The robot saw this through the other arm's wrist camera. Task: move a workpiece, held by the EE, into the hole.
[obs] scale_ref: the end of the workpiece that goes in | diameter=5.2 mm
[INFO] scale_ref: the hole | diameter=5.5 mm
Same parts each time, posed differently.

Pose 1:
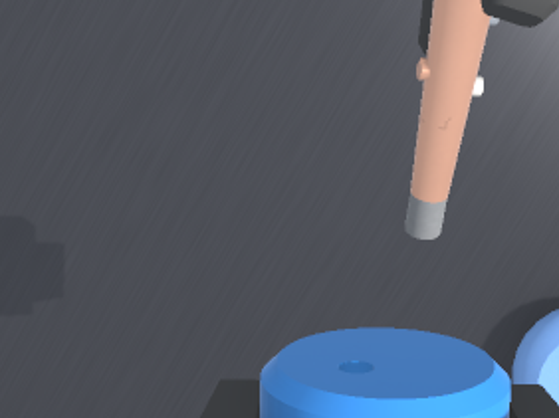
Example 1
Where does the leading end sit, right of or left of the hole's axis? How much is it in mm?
Right, 9.0 mm
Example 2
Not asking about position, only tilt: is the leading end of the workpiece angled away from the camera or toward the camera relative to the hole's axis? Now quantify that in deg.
Away, 21 degrees
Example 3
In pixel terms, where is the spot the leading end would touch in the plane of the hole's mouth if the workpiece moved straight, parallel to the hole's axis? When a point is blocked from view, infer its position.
(417, 368)
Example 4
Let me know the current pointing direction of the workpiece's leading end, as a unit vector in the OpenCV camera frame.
[-0.13, 0.86, 0.50]

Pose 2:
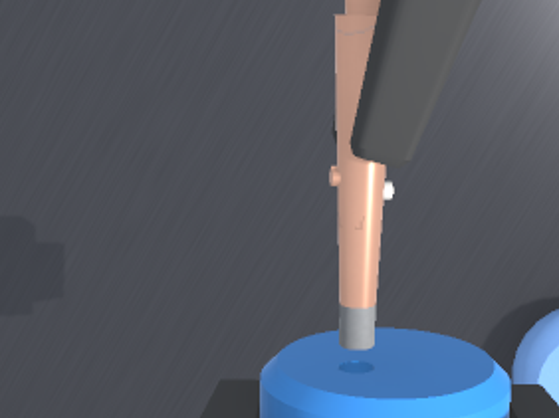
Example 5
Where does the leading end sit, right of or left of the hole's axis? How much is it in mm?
0.0 mm
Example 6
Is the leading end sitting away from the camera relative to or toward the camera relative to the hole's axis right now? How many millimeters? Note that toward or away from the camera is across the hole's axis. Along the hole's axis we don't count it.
0.0 mm
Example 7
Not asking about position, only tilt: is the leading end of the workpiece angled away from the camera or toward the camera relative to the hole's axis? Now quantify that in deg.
0 degrees
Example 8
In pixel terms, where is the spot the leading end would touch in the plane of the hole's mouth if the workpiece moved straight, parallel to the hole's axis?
(356, 367)
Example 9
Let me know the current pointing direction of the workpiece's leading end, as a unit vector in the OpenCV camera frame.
[-0.03, 0.99, 0.16]

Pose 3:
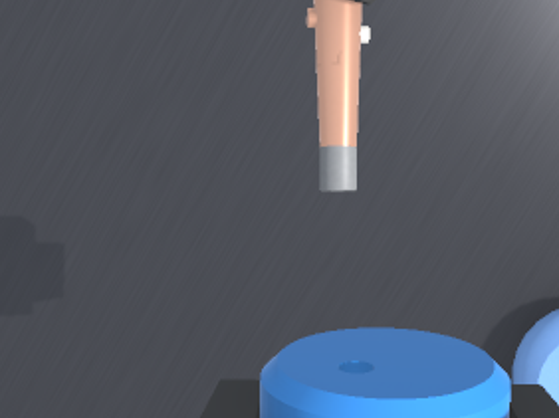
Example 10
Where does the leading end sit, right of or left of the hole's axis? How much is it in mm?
Left, 3.2 mm
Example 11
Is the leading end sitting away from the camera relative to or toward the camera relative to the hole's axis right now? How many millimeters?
Away, 1.3 mm
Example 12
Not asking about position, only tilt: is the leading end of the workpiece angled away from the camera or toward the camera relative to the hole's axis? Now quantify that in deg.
Toward, 12 degrees
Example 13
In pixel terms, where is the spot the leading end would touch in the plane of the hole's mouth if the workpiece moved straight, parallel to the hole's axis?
(334, 363)
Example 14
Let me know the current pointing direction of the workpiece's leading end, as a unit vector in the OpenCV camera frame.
[0.01, 1.00, -0.04]

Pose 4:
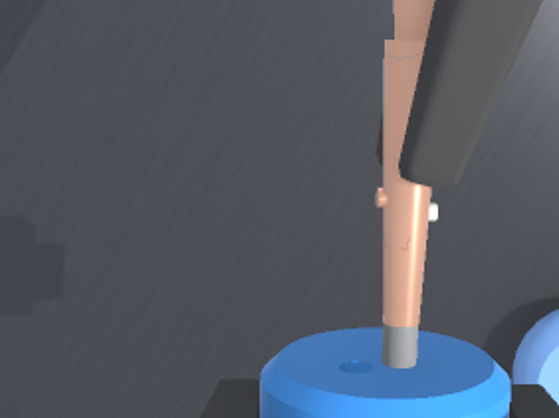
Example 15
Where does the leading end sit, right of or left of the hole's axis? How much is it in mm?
Right, 6.4 mm
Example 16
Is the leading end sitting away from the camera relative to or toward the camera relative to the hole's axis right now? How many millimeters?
Away, 1.8 mm
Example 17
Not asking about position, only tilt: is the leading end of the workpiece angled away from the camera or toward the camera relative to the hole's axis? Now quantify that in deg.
Toward, 1 degree
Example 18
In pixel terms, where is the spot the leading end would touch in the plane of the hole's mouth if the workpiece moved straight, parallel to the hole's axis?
(398, 364)
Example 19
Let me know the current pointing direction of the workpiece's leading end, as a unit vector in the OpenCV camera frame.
[-0.04, 0.99, 0.15]

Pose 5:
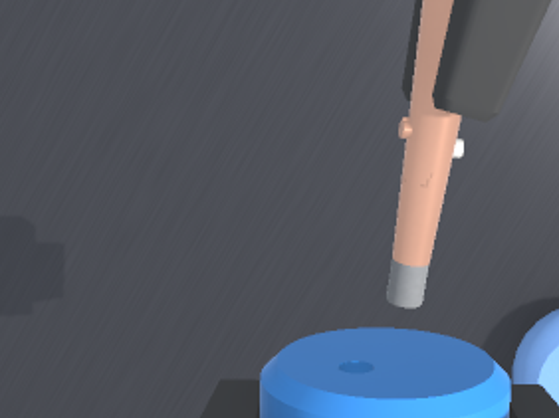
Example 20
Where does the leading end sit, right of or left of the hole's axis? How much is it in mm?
Right, 6.6 mm
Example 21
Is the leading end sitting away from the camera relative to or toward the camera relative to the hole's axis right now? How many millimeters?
Toward, 3.1 mm
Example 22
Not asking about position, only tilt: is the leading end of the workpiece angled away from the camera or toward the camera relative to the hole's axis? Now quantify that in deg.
Away, 7 degrees
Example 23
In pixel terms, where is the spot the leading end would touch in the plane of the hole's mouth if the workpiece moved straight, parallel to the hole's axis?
(401, 375)
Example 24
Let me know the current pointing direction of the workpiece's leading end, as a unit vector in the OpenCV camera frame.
[-0.15, 0.95, 0.27]
